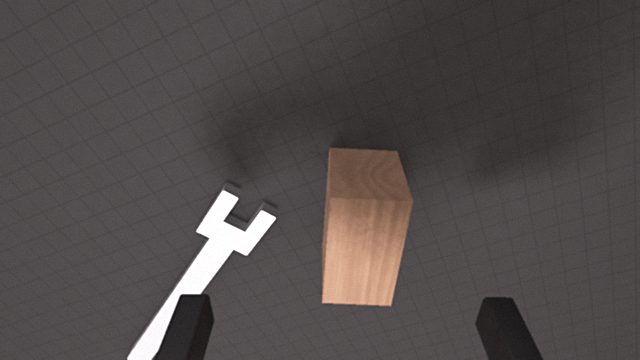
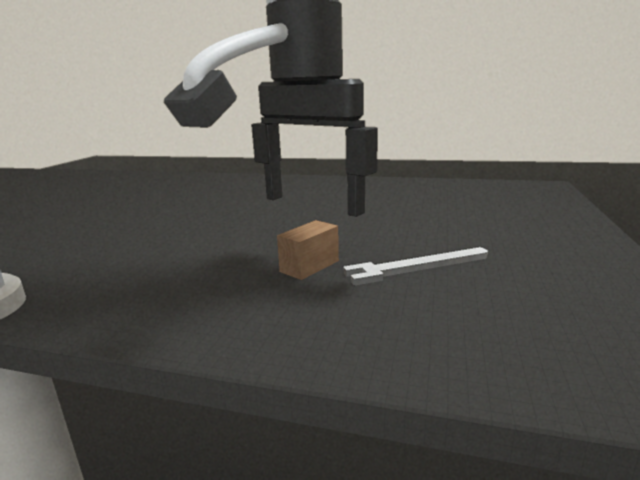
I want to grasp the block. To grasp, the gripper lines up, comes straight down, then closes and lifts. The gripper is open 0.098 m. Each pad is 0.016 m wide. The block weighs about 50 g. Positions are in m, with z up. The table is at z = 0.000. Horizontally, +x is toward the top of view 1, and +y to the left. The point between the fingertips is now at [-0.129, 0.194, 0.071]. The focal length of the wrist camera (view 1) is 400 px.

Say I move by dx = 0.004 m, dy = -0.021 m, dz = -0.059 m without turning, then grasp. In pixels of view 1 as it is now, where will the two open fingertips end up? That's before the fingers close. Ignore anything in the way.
[283, 204] and [484, 206]

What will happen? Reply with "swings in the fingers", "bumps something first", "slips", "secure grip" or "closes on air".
secure grip

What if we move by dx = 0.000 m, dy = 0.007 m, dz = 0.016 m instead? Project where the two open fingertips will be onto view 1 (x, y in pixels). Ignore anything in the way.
[180, 343] and [470, 347]
